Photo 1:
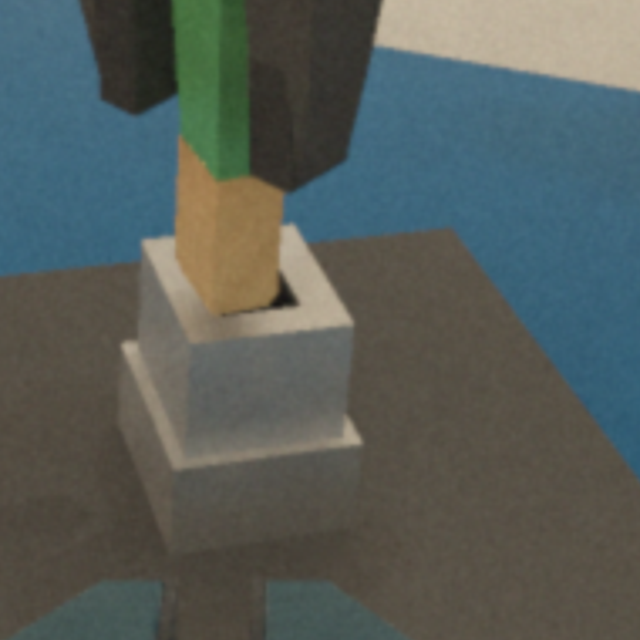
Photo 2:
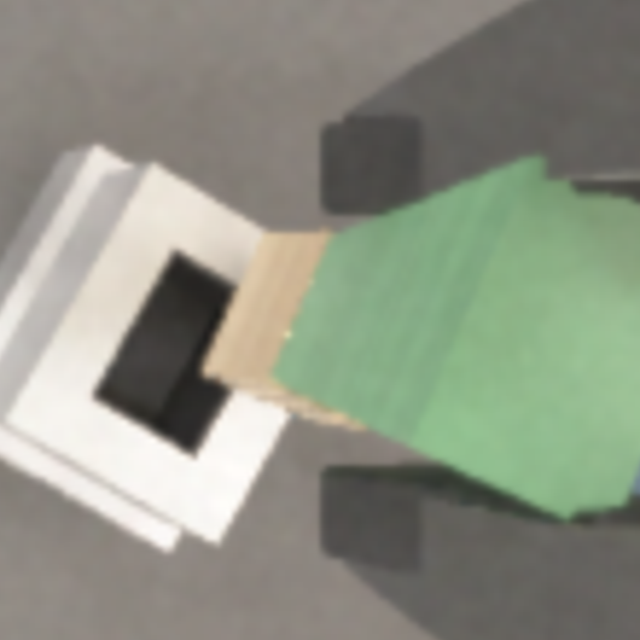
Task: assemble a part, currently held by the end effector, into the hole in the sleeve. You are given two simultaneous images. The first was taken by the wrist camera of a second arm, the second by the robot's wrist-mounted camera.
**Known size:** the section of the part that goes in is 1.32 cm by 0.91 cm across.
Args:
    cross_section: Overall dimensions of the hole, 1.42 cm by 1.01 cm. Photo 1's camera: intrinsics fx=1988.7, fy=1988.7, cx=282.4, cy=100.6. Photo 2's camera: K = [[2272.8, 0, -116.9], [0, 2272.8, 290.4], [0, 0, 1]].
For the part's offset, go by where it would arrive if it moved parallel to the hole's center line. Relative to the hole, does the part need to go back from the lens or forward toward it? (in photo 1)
Back from the lens, 7 mm.

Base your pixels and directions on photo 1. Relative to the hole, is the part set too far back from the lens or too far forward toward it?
Too far forward toward the lens, 7 mm.

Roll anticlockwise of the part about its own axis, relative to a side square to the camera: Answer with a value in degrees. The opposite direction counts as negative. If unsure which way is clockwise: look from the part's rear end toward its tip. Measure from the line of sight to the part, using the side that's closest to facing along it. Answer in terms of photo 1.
24

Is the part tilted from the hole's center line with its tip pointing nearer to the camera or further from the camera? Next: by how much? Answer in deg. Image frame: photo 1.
0°

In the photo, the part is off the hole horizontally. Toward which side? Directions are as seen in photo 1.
The left side

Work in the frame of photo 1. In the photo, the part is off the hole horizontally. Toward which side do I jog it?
The right side

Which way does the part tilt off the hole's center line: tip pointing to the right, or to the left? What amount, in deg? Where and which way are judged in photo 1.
0°

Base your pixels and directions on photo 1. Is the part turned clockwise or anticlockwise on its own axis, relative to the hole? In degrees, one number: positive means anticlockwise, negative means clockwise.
6

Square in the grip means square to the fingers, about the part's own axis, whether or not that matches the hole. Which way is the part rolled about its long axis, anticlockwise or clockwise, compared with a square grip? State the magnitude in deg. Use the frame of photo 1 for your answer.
24° clockwise
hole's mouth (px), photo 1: (244, 280)
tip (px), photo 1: (224, 289)
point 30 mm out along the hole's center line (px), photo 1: (256, 80)
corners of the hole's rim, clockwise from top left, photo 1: (194, 257), (265, 250), (296, 304), (222, 313)
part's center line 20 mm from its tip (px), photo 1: (231, 153)
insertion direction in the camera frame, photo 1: [-0.06, 0.89, 0.45]
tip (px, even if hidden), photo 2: (269, 324)
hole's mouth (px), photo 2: (184, 353)
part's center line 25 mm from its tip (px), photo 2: (371, 332)
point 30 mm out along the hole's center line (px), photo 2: (295, 365)
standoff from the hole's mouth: 3 mm
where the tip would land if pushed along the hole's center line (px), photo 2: (259, 323)
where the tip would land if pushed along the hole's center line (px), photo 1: (223, 307)

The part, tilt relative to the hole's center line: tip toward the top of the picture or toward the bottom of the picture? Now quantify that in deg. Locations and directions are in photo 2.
0°
